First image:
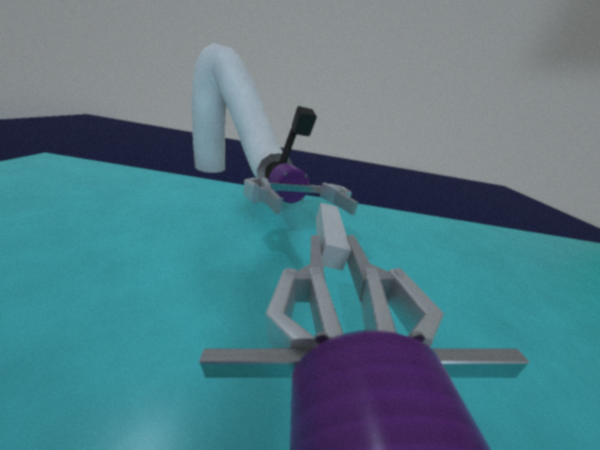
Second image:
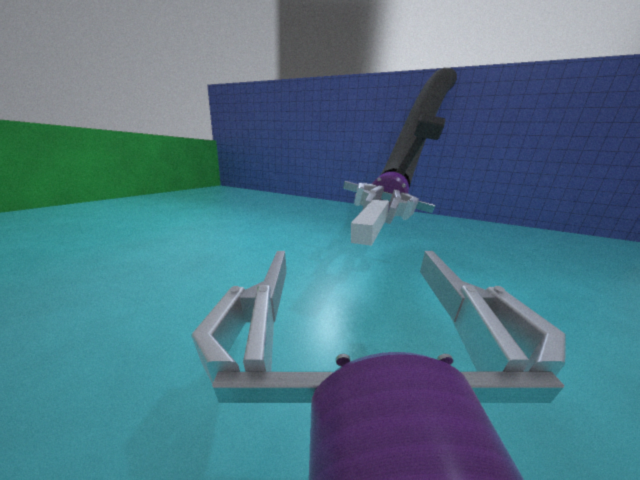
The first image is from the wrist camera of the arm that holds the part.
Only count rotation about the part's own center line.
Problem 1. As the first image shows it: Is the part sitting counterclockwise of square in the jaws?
No
